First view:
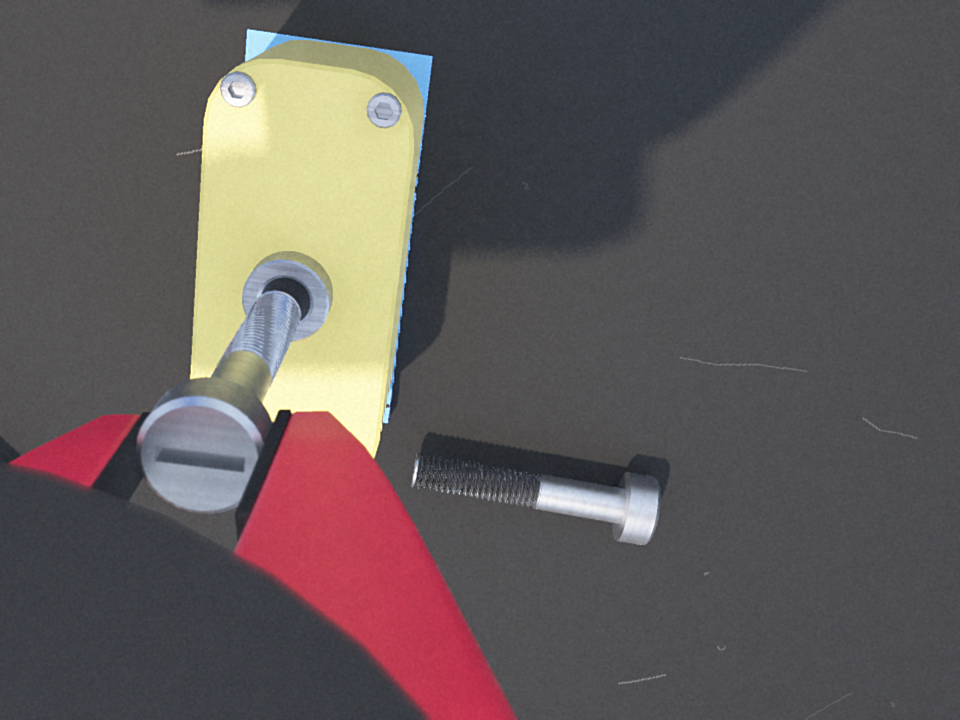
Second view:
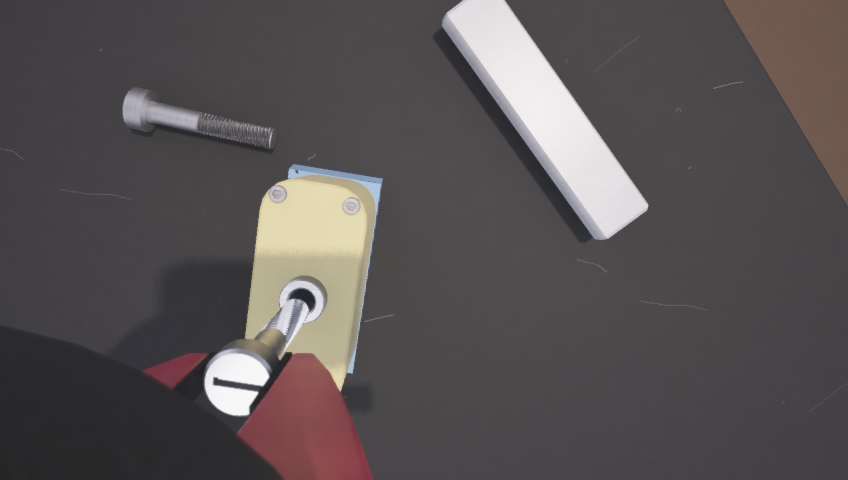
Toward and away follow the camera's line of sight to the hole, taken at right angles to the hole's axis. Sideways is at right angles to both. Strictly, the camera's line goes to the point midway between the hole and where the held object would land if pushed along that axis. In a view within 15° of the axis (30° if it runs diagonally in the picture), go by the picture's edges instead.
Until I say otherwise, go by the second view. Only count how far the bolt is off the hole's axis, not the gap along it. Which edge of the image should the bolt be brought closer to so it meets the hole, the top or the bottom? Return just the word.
top
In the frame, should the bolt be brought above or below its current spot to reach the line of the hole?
Above
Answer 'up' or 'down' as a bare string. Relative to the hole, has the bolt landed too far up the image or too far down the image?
down
